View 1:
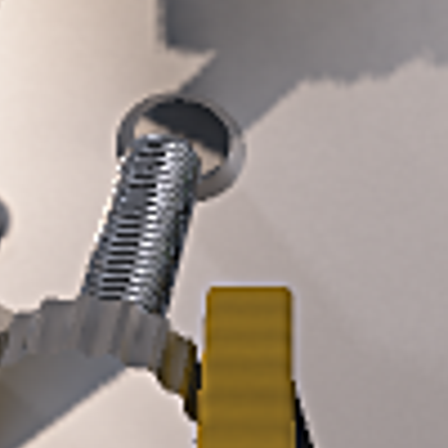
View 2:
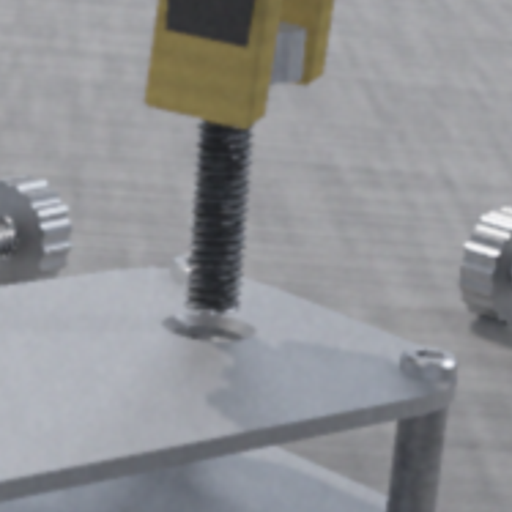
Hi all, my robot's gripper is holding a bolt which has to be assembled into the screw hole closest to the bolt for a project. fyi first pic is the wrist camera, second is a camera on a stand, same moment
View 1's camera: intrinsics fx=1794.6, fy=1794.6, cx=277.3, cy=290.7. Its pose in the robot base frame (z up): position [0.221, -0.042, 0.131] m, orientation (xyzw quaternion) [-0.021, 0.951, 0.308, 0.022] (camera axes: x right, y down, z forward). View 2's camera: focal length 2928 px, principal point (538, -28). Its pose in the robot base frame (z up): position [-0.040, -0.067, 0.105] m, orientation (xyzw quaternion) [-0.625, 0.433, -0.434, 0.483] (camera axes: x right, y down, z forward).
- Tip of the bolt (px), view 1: (163, 164)
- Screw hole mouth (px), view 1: (180, 148)
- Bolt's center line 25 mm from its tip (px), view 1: (98, 393)
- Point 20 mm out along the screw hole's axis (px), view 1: (150, 310)
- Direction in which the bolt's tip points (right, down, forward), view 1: [0.11, -0.62, 0.77]
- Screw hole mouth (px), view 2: (209, 327)
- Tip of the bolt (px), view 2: (211, 308)
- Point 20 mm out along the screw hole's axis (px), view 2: (230, 135)
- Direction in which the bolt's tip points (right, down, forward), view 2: [-0.09, 0.99, 0.09]
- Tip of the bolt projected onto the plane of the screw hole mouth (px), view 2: (209, 324)
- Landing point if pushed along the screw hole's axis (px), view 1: (165, 152)

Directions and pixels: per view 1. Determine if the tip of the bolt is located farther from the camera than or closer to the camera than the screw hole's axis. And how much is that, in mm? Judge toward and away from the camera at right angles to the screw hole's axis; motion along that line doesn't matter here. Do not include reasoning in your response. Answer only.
Farther, 1 mm

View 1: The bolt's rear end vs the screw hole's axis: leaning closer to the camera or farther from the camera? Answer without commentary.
Farther

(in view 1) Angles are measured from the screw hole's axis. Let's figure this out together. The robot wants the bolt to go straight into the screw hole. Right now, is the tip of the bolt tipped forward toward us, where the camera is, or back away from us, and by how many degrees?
Forward toward us, 3 degrees.

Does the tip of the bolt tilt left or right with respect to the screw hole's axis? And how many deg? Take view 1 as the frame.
Right, 3°

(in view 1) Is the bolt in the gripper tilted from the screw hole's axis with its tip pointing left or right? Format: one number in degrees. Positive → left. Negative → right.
-3

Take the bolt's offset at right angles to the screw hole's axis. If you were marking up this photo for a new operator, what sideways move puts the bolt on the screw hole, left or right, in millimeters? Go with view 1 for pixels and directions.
Right, 1 mm
